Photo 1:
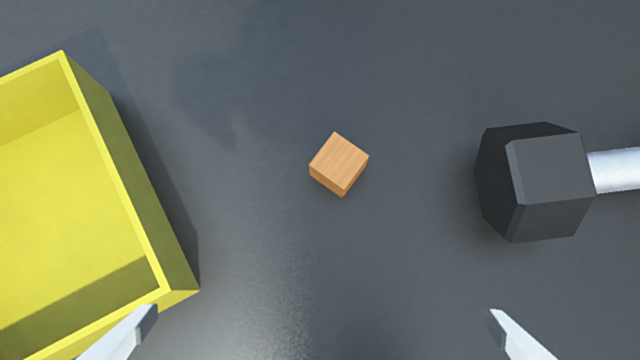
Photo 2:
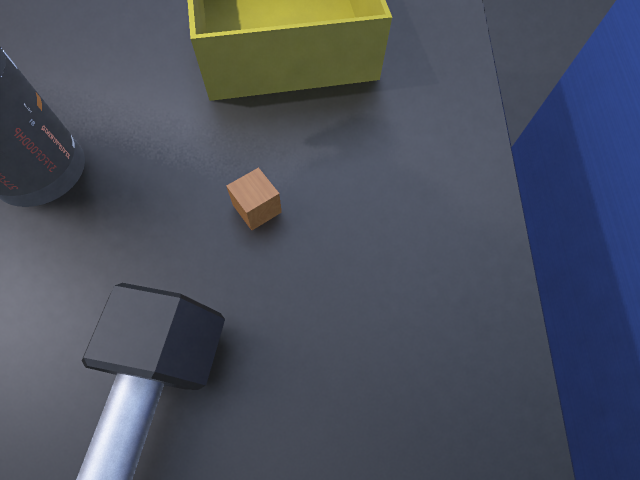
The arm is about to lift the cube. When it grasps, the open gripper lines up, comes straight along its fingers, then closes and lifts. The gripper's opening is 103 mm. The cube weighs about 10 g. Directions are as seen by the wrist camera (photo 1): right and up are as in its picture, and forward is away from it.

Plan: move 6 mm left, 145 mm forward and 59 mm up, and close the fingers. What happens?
It's held firmly, and lifts cleanly.

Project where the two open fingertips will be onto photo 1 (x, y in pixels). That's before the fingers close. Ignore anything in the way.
(228, 151) and (393, 153)

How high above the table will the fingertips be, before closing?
12 mm
